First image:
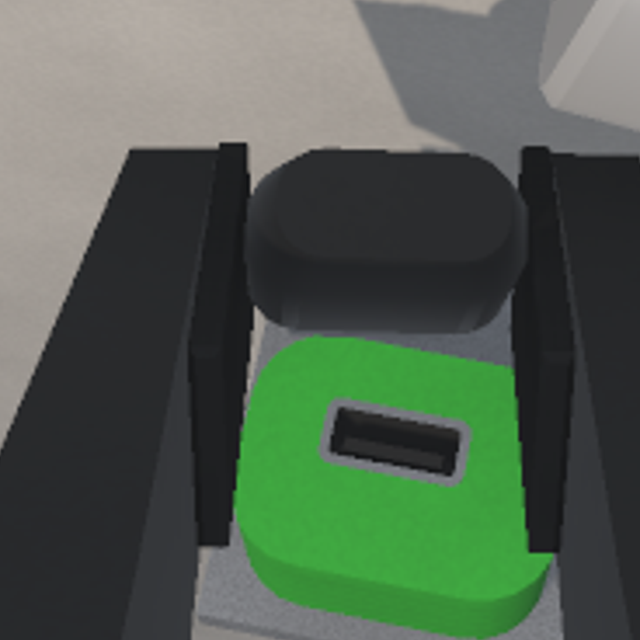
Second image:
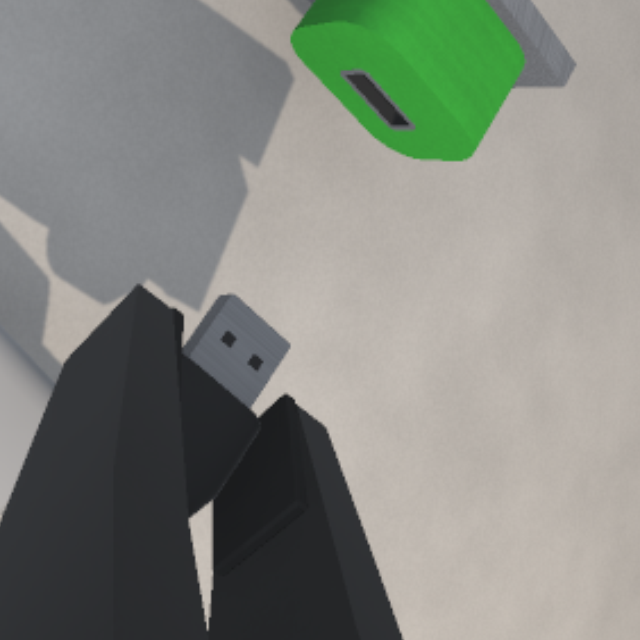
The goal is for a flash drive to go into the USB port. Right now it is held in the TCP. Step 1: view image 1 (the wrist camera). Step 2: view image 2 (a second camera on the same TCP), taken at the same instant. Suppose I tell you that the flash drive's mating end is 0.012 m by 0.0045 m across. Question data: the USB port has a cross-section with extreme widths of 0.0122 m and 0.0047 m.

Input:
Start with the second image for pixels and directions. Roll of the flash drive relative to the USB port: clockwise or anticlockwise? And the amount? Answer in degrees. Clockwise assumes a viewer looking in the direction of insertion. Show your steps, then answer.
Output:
Across its tip, its midline runs from (225, 293) to (284, 345)
Matched to the USB port, that would run from (230, 293) to (280, 345)
So it's rolled about 11° anticlockwise
=> 11° anticlockwise
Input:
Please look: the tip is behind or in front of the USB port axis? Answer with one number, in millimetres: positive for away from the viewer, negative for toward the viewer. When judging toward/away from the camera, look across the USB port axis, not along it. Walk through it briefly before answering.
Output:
The second image: tip at (255, 320), USB port at (378, 100)
The first image: tip at (367, 309), USB port at (395, 441)
Let g be the gap along the axis, d the offset away from the second image's camera, and s the offset to the right in the second image
s ≈ 2.4 mm
In the second image it looks 35.5 mm out along the axis: 0.9 g + 0.44 d = 35.5
In the first image it looks 10.1 mm out along the axis: 0.28 g + 0.9 d - 0.33 s = 10.1
Solving: g = 39.5 mm, d = -0.2 mm
=> -0.2
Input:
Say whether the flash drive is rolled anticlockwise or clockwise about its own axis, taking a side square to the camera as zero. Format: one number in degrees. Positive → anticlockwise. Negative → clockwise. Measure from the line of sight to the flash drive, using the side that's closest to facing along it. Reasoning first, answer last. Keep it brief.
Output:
Across its tip, its midline runs from (225, 293) to (284, 345)
Square to the camera, that would run from (220, 296) to (290, 343)
So it's rolled about 22° clockwise
=> -22
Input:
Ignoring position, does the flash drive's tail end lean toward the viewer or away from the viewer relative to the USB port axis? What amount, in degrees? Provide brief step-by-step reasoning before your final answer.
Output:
If it were straight, the flash drive would be seen about 78° from end-on
It's seen about 70° from end-on
Its tail end leans 78 - 70 = 8° toward the viewer, so its tip points away from the viewer
=> 8° toward
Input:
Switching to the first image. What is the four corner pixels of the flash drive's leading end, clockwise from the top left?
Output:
(290, 278), (445, 284), (445, 340), (289, 336)
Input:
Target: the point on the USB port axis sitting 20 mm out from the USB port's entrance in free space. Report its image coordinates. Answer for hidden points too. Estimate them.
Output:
(394, 375)
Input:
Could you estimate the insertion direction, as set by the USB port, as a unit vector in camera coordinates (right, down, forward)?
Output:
[0.01, 0.41, 0.91]
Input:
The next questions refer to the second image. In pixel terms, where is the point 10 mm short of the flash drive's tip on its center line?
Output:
(218, 375)
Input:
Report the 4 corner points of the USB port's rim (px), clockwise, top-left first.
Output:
(344, 74), (364, 73), (411, 126), (391, 126)
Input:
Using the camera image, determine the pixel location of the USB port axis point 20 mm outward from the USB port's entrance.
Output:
(312, 201)
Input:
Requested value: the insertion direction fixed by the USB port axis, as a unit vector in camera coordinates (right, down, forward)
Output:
[0.54, -0.83, 0.14]
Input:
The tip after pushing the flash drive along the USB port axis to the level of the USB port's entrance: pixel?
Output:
(392, 107)
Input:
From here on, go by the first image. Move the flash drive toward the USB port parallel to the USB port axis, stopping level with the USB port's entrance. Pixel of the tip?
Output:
(373, 455)
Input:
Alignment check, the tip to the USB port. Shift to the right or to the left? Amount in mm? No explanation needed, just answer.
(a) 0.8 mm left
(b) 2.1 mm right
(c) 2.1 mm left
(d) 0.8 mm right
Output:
b
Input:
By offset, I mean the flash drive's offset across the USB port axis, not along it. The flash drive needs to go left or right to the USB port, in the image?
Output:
Right
